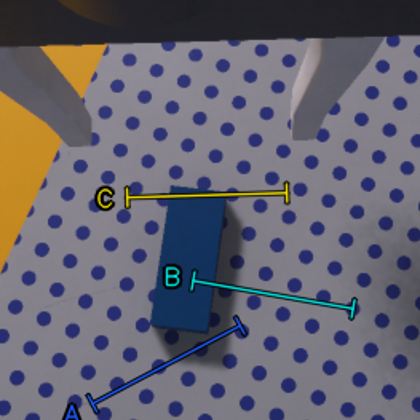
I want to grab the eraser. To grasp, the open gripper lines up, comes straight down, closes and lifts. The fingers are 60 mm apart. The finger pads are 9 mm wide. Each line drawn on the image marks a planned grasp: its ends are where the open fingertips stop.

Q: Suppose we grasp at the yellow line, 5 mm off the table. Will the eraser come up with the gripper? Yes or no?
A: Yes
